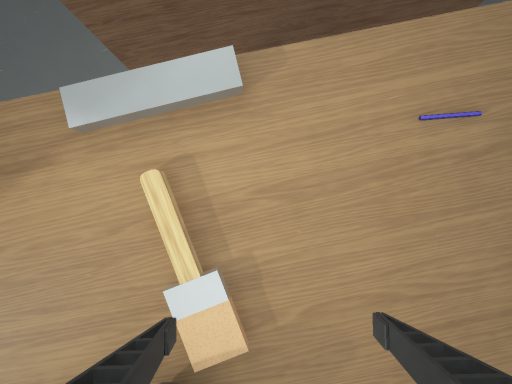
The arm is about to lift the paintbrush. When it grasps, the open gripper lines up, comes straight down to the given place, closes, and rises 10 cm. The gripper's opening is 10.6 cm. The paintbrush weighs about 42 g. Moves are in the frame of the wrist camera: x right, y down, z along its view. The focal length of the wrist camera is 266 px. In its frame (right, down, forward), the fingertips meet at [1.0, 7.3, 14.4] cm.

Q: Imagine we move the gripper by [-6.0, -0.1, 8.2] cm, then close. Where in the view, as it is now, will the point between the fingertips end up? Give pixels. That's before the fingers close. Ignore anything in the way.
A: [197, 276]

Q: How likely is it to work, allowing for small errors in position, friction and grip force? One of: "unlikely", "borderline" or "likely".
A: likely
